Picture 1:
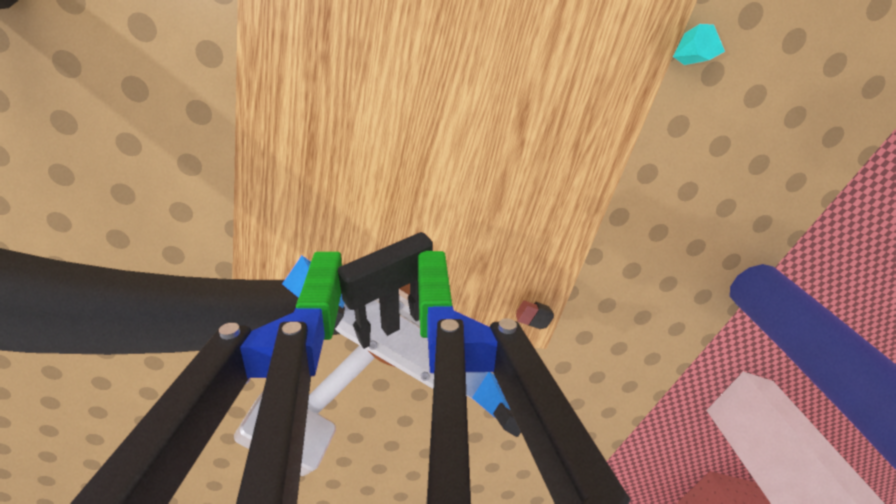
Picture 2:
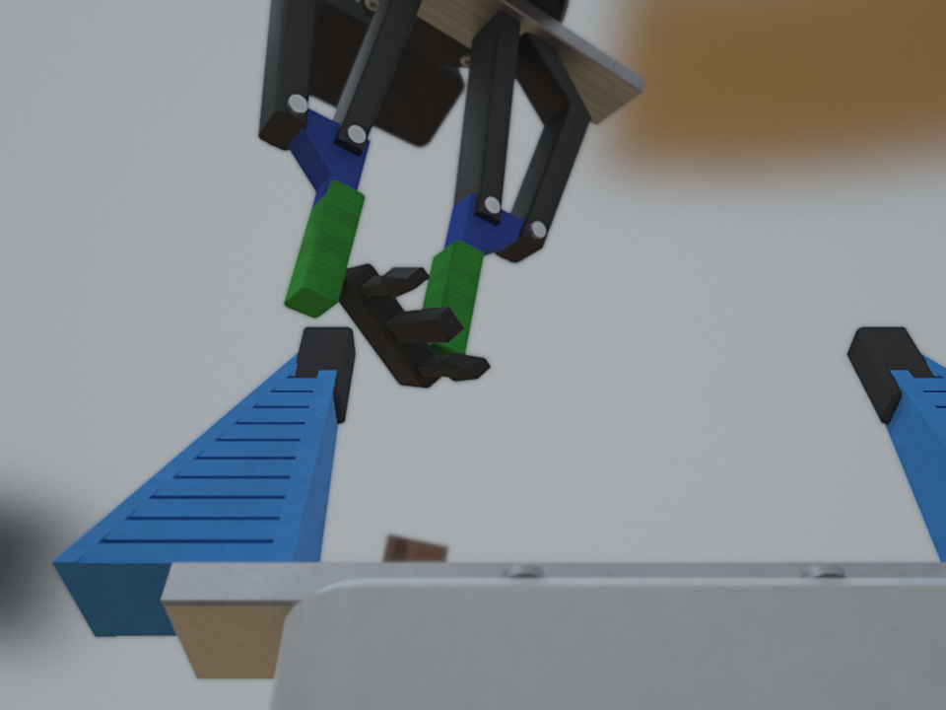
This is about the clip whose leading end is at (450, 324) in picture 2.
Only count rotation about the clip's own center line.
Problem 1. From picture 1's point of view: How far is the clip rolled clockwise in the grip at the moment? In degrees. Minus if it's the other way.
-32
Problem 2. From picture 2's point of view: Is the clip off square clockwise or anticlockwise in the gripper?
Clockwise
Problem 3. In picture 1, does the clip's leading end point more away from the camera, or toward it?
Away
